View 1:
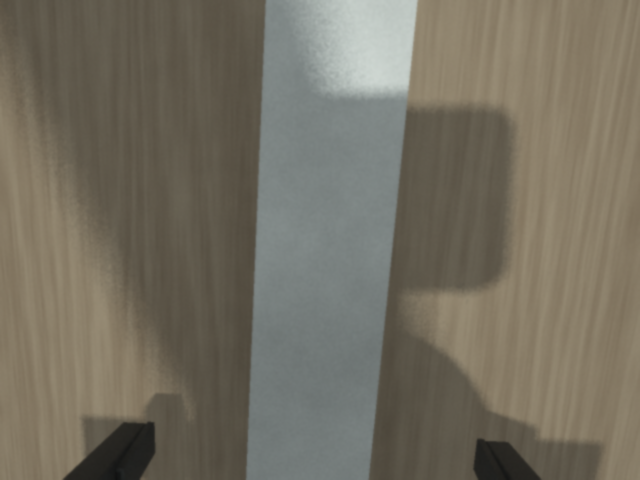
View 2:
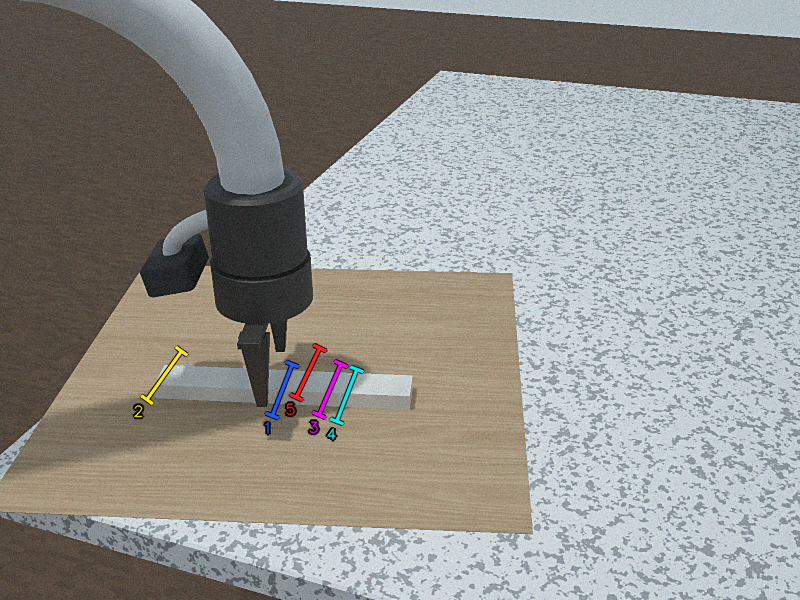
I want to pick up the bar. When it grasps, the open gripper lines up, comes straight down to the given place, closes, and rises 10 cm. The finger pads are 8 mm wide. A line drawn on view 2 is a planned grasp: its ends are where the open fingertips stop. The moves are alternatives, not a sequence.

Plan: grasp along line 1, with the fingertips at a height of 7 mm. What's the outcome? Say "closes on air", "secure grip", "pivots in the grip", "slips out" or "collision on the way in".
secure grip

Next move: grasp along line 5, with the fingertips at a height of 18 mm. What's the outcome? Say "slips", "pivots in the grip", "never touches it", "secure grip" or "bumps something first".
never touches it
